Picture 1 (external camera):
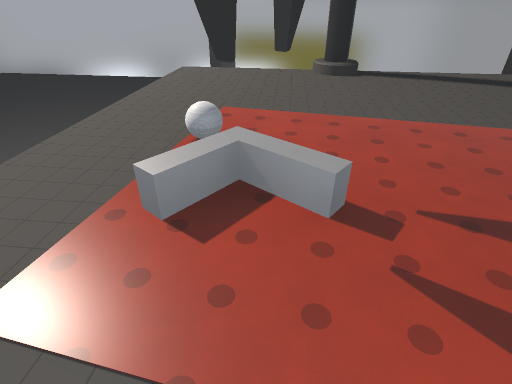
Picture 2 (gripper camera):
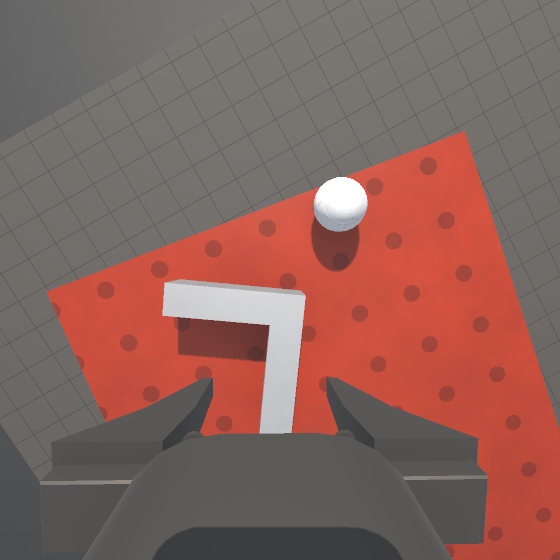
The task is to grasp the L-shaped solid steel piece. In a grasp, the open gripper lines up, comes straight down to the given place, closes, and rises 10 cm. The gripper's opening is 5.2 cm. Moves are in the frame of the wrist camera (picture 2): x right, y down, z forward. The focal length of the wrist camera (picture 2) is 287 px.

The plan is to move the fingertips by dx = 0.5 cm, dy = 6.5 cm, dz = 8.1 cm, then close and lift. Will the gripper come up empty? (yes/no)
yes
